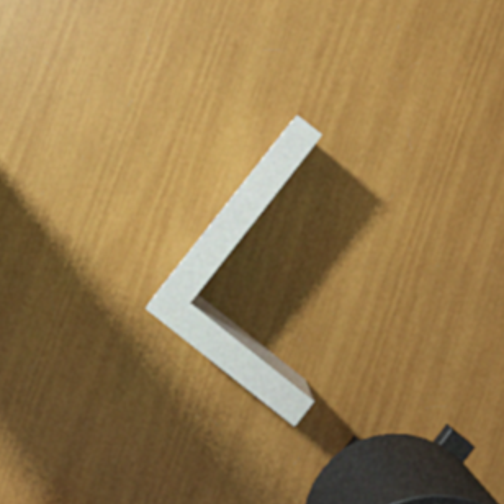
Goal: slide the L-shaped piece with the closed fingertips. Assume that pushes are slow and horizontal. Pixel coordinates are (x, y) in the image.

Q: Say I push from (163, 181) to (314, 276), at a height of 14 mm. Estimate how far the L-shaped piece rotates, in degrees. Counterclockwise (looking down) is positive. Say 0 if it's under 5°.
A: -38
